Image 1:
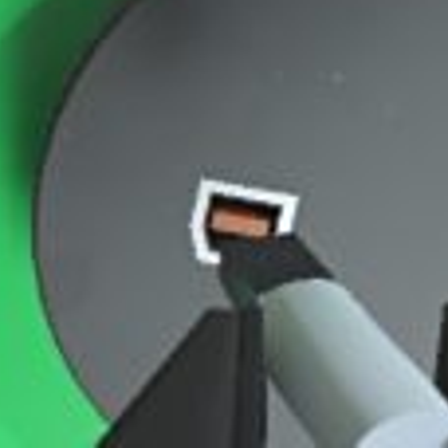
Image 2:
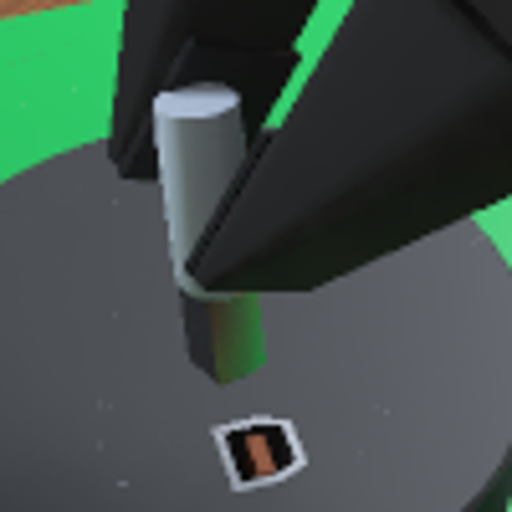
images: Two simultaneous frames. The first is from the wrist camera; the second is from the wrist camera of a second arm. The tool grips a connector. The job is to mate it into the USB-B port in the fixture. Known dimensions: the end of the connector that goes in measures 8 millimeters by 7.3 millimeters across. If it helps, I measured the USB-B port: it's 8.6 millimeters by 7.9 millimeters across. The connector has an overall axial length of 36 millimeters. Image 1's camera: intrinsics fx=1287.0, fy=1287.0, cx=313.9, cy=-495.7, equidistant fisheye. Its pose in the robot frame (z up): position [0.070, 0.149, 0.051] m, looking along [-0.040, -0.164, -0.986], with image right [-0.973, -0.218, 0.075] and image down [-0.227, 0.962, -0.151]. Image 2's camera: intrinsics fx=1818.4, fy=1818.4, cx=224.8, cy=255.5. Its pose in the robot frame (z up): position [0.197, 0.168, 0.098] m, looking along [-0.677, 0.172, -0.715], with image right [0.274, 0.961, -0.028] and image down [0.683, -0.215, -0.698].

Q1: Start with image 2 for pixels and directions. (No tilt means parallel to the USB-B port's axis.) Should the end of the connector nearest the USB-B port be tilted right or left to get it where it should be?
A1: left
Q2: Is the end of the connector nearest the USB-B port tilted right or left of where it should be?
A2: right
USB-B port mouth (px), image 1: [240, 227]
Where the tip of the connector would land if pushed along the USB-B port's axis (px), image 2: [233, 455]
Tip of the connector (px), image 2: [229, 364]
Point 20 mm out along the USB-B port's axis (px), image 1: [244, 302]
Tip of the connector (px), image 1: [254, 265]
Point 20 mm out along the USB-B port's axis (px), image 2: [258, 349]
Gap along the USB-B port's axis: 18 mm
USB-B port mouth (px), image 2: [260, 450]
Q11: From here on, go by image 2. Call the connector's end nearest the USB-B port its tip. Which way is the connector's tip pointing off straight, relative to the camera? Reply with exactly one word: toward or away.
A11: toward
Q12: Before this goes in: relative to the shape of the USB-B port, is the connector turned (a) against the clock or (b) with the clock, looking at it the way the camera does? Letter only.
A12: a
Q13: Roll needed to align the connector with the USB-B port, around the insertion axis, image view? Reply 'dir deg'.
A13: cw 13
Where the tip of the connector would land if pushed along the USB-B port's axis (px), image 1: [249, 200]
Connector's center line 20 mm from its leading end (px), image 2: [211, 221]
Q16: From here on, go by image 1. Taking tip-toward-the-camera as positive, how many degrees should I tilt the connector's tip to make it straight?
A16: -5 degrees
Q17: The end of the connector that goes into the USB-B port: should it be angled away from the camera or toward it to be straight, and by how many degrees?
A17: Away from the camera, 5°
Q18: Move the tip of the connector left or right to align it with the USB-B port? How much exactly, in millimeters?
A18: 1 mm left
